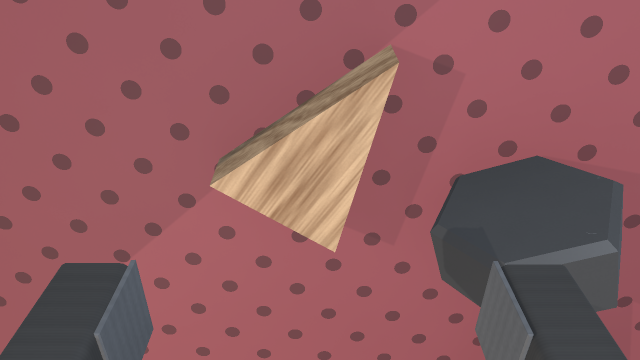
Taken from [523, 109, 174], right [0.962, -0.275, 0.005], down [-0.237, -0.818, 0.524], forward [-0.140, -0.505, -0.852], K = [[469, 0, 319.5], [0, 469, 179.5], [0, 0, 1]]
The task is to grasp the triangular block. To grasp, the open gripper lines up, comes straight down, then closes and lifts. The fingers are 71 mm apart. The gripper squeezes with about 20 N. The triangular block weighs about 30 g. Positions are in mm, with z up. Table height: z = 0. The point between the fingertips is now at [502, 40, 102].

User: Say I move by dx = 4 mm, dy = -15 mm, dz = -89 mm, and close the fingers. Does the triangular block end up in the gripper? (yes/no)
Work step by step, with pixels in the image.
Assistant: Open fingertips: [244, 152] and [427, 153]
Their height above the table: 13 mm
Way in: a finger hits the triangular block at [242, 184].
Answer: no

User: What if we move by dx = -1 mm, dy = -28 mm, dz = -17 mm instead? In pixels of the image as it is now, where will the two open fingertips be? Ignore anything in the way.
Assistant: [208, 321] and [469, 321]

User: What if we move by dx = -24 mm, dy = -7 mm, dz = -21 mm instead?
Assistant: [98, 274] and [369, 275]
